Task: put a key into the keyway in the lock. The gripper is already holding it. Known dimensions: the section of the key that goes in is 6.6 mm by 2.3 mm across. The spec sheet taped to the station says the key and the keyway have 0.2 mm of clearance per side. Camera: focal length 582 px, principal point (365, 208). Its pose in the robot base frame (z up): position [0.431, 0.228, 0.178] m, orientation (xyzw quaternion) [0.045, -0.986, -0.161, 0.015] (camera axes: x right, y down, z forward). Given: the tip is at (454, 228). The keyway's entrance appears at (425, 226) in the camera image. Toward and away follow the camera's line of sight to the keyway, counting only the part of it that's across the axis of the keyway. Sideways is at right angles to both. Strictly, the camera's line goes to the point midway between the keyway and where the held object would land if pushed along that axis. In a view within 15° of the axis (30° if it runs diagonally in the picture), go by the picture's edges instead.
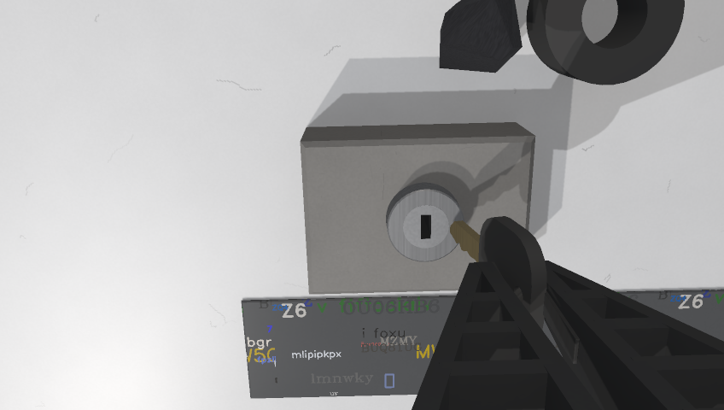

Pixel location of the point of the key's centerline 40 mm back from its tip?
(524, 293)
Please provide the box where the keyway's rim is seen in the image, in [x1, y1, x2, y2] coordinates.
[420, 214, 431, 239]
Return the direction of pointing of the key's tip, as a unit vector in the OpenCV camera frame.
[-0.23, -0.31, 0.92]
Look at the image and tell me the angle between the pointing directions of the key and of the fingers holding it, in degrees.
12 degrees
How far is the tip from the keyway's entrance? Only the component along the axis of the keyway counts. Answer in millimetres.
2 mm
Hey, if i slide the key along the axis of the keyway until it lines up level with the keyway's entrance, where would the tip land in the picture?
(453, 226)
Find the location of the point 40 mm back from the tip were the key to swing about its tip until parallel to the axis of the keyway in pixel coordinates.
(484, 297)
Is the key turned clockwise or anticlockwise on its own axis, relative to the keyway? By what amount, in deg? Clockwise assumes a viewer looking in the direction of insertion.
0 degrees
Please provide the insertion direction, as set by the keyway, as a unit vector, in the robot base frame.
[0.00, 0.00, -1.00]
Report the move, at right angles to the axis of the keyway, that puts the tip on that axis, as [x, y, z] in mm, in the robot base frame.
[7.4, 0.7, 0.0]
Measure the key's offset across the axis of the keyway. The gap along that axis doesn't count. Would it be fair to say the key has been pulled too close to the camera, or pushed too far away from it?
pushed
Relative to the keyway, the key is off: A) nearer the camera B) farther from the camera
B
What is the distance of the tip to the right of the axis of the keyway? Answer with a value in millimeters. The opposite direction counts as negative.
7
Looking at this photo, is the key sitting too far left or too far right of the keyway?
It's sitting too far right.
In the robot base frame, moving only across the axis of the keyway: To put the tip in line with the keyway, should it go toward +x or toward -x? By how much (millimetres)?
+x, 7 mm
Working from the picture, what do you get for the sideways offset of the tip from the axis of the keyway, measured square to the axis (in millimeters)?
7 mm
